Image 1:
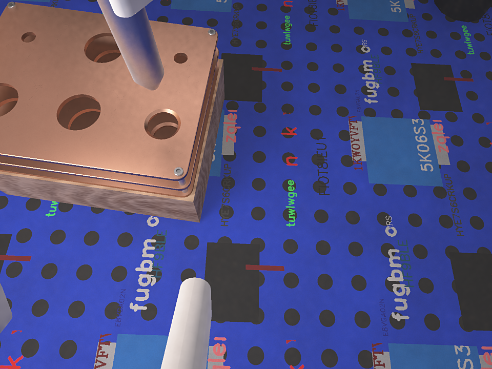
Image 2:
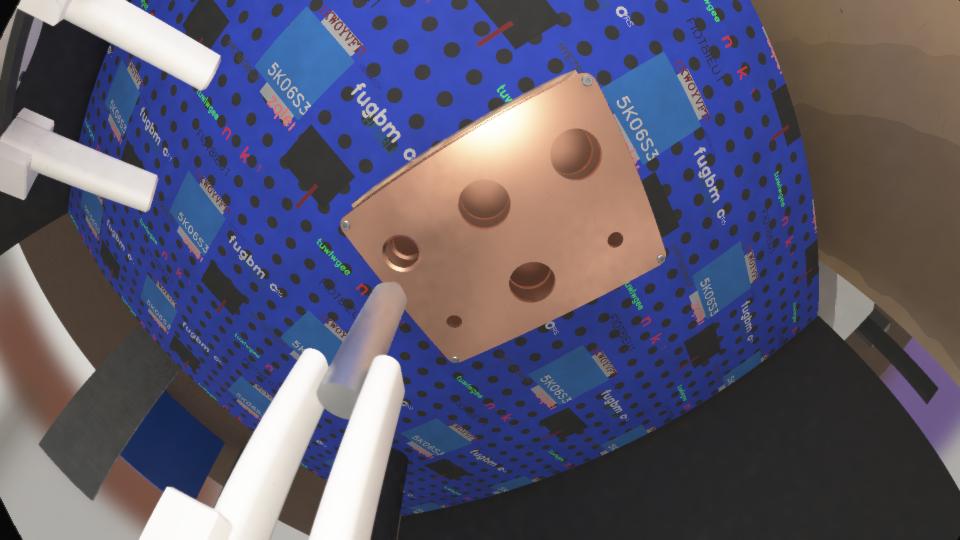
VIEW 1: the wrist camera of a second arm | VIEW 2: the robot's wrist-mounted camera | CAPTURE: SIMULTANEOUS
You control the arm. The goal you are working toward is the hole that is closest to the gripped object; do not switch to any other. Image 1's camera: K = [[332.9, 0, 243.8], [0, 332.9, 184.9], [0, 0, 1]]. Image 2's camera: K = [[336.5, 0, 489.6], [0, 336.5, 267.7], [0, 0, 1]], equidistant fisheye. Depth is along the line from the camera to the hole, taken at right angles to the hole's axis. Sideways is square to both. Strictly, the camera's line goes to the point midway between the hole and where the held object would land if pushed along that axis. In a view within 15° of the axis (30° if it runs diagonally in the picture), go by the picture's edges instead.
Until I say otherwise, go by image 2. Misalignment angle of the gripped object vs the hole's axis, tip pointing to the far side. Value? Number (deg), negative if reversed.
2
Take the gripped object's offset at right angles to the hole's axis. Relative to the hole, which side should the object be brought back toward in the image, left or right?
Left
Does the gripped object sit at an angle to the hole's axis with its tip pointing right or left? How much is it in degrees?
right, 1 degree
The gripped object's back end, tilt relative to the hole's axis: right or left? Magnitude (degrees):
left, 1 degree
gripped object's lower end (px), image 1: (152, 85)
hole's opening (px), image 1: (162, 123)
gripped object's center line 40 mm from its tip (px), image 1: (134, 36)
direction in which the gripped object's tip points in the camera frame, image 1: [-0.02, 0.35, 0.94]
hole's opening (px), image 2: (401, 253)
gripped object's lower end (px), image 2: (394, 288)
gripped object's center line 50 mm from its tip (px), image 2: (367, 343)
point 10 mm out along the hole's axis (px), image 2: (398, 260)
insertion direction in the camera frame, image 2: [-0.01, -0.46, 0.89]
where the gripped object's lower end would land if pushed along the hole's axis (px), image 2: (407, 259)
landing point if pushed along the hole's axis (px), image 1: (163, 117)
